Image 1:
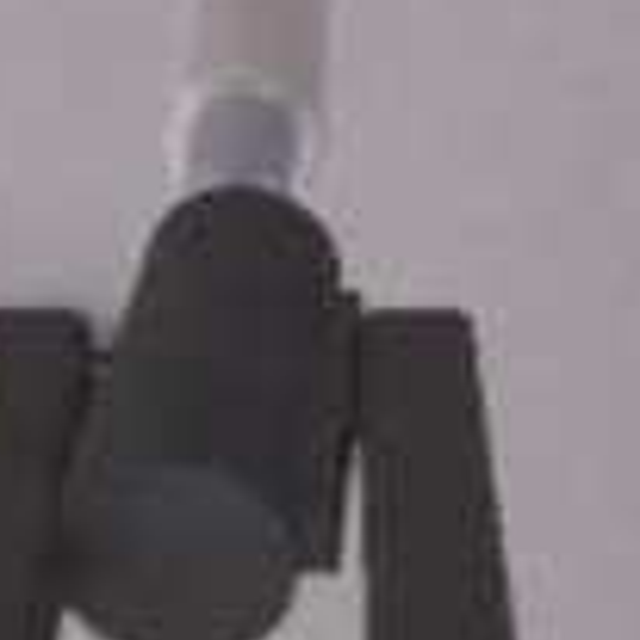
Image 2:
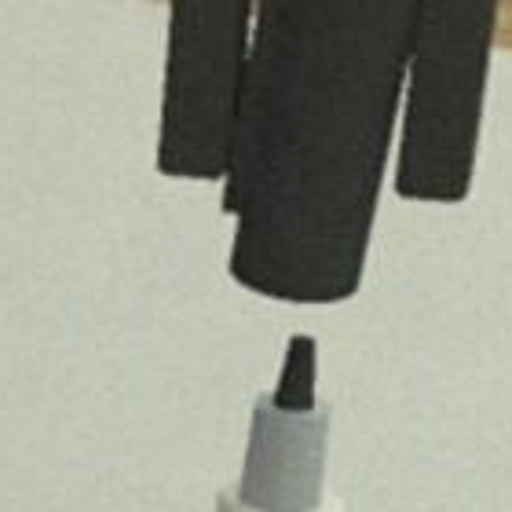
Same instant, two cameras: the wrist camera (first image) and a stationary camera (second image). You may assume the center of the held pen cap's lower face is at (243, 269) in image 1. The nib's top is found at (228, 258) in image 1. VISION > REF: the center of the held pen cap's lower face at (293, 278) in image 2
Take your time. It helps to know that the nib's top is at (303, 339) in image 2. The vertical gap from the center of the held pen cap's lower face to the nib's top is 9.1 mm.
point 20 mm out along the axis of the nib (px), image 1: (211, 394)
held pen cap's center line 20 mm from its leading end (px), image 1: (209, 411)
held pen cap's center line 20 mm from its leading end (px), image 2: (327, 115)
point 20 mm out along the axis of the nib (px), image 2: (326, 179)
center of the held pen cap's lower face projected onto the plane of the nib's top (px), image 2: (282, 350)
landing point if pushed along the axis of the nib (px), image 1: (249, 213)
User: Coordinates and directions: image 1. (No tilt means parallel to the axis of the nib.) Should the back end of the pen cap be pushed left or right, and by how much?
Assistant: Right, 4°
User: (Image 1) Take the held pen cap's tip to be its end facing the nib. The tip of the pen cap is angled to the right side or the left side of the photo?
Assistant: It is angled to the right side.
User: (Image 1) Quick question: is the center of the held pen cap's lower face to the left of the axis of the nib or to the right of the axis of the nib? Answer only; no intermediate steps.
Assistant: right
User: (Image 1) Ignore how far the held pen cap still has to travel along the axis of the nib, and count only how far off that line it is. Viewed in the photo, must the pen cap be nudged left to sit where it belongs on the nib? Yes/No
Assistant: Yes
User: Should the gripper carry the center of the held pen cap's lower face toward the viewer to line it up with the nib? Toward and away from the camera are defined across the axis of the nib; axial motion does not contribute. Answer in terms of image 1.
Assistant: no
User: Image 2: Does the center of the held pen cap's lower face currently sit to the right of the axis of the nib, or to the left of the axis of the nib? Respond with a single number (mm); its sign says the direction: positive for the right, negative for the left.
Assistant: -2.2
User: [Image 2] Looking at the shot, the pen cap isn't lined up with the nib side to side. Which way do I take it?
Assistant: Right
